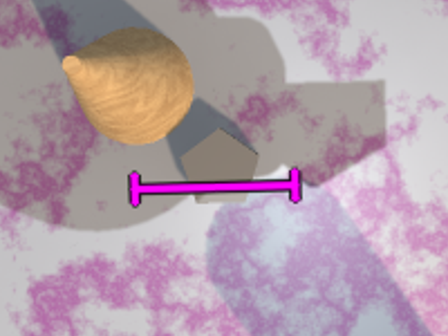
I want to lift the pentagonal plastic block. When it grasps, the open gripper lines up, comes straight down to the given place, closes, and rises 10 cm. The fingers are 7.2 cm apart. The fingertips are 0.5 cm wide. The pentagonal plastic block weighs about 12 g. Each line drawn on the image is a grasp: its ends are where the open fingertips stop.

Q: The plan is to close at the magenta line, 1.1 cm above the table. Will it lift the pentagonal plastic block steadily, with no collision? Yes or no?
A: Yes
